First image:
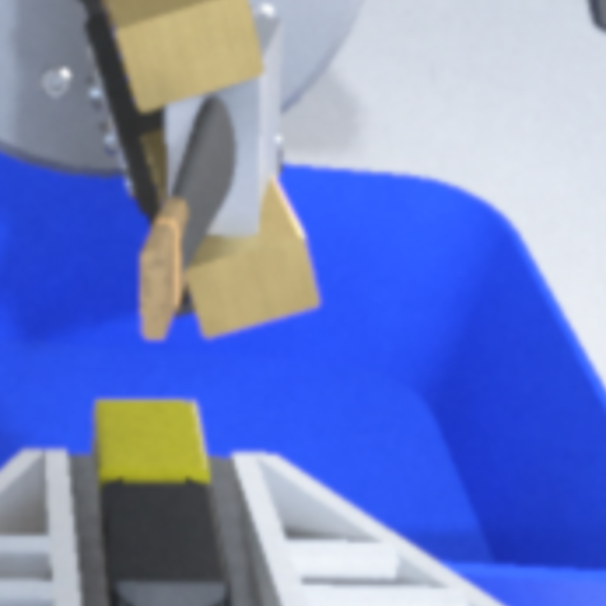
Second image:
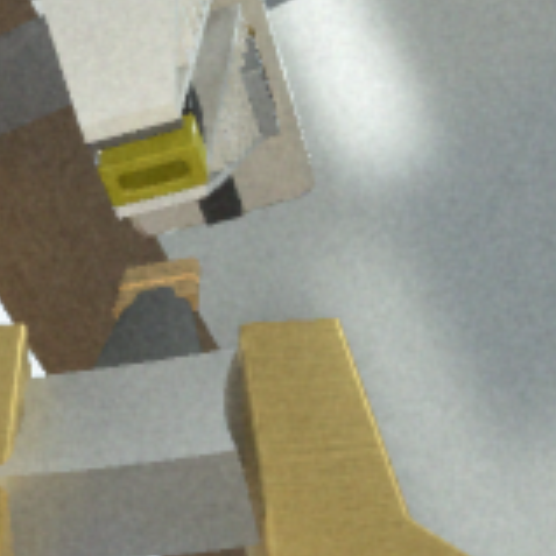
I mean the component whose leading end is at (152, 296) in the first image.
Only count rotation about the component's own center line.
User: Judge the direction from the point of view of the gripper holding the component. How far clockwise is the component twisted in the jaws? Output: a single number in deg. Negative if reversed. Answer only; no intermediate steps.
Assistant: -13
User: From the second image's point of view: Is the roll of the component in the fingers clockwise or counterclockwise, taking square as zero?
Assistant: Counterclockwise
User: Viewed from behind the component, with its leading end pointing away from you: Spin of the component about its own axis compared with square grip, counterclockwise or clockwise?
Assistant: Counterclockwise
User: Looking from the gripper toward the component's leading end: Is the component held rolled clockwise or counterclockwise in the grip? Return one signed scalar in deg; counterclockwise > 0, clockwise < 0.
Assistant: 13
